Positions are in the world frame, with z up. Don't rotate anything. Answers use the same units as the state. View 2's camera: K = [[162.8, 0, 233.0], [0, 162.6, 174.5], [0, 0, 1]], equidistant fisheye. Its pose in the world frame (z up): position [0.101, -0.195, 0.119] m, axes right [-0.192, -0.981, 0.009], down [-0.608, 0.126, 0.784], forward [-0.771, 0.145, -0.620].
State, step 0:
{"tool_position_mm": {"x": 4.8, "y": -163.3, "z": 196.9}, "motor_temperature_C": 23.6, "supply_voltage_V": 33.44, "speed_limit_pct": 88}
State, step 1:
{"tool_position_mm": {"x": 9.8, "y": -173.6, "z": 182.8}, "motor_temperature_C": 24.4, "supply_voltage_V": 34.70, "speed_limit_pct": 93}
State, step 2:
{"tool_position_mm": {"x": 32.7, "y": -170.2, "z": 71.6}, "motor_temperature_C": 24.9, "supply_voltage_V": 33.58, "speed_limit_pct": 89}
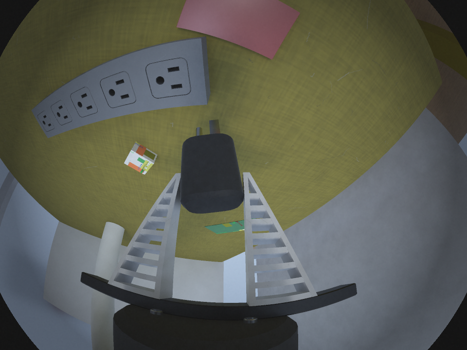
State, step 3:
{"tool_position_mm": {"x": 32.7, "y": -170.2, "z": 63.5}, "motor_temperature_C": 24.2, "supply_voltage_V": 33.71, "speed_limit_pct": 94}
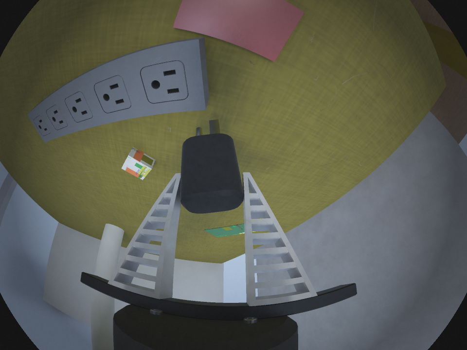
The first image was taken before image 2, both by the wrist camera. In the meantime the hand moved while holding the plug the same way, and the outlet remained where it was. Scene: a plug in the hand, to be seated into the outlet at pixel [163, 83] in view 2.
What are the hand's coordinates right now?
{"x": 32.7, "y": -170.2, "z": 63.5}
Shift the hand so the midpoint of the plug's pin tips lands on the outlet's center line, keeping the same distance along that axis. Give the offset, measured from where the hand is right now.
{"x": 39.5, "y": 17.9, "z": 0.0}
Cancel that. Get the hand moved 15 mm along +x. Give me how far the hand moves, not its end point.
{"x": 15.0, "y": 0.0, "z": 0.0}
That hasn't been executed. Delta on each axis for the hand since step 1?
{"x": 22.9, "y": 3.4, "z": -119.3}
